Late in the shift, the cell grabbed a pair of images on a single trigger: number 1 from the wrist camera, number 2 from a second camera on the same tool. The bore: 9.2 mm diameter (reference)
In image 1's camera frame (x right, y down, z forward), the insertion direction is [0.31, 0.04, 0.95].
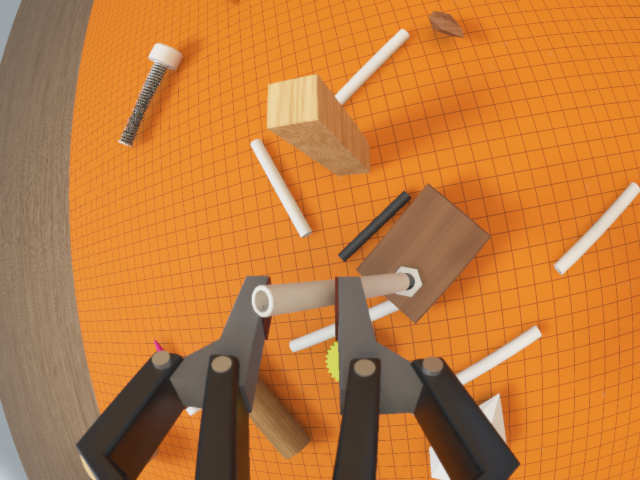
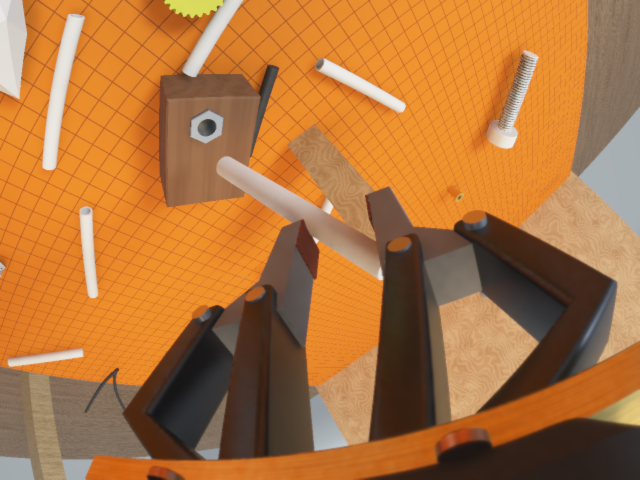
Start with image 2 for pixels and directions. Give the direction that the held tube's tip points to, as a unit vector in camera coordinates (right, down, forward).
[-0.72, -0.45, 0.53]

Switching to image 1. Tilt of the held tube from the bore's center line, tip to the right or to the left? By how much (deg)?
20 degrees right

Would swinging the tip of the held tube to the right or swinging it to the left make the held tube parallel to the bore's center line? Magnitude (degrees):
20 degrees left

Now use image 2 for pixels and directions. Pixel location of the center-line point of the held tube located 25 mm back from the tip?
(261, 188)

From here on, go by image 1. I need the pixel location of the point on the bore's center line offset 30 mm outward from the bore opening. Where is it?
(399, 287)

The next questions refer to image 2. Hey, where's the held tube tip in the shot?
(225, 166)

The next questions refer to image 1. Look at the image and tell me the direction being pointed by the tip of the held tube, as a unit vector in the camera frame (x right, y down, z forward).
[0.62, 0.04, 0.78]

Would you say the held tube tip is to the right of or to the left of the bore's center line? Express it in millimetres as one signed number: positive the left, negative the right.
-0.5

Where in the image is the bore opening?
(406, 281)

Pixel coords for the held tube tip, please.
(401, 281)

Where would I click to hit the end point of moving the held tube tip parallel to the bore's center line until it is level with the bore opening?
(407, 276)

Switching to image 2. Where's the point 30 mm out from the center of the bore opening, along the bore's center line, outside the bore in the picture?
(223, 162)

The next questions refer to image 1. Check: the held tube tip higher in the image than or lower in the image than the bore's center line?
higher

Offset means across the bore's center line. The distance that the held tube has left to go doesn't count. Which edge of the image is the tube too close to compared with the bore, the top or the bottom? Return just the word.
top

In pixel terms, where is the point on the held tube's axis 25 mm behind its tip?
(371, 286)

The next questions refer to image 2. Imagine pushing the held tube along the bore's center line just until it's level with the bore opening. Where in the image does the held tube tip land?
(209, 131)

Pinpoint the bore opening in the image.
(207, 127)

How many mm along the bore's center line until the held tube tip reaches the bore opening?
29.3 mm
